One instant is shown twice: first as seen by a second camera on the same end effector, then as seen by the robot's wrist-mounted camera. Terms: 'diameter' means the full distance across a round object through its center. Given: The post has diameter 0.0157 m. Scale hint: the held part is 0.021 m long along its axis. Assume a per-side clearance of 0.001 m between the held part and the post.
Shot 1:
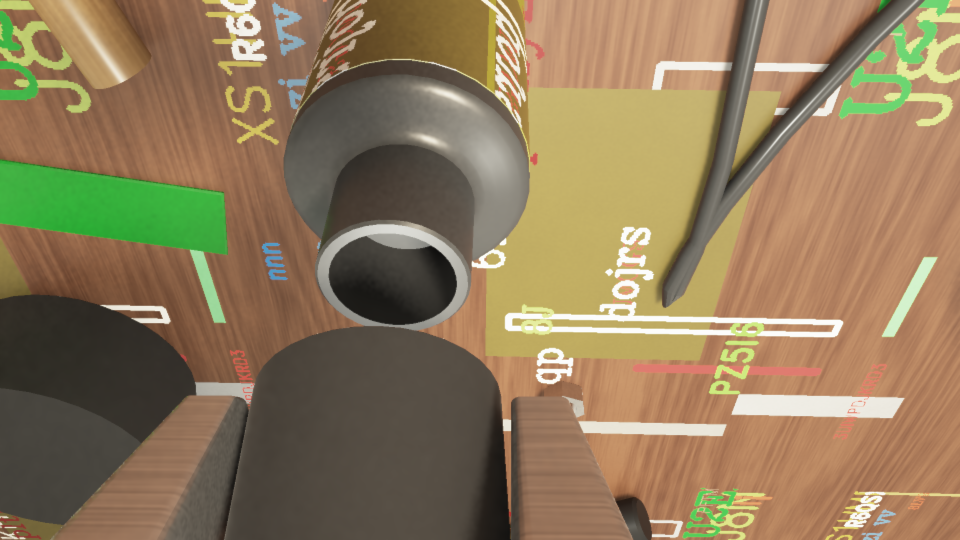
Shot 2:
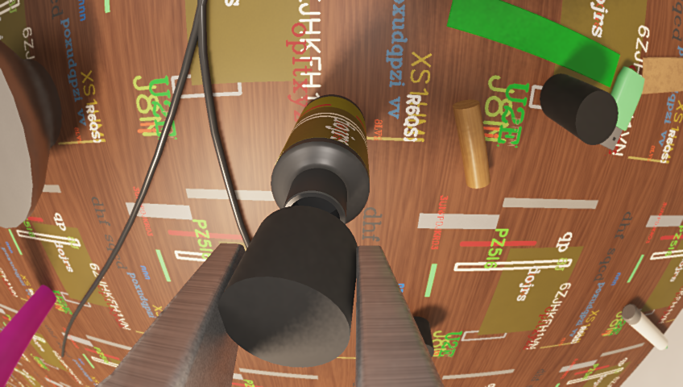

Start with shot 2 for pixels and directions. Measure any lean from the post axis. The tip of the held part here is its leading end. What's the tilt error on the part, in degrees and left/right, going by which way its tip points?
4° right

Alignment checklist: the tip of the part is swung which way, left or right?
right

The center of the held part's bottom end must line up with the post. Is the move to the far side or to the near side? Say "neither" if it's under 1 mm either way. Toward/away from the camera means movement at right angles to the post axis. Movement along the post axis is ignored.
far side

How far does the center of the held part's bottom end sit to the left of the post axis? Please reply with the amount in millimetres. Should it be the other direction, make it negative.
0.3

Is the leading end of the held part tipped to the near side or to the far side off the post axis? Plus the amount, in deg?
far side, 2°

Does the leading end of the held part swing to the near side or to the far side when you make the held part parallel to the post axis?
near side
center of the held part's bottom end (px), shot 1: (378, 402)
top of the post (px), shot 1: (392, 281)
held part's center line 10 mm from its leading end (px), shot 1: (372, 505)
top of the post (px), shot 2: (313, 219)
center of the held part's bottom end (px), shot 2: (305, 251)
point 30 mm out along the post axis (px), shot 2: (295, 313)
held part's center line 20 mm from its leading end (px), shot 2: (283, 321)
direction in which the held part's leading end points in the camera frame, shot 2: [0.10, -0.45, 0.89]
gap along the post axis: 13.9 mm
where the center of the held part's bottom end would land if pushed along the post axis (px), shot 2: (313, 214)
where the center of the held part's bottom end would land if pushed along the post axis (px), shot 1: (394, 291)
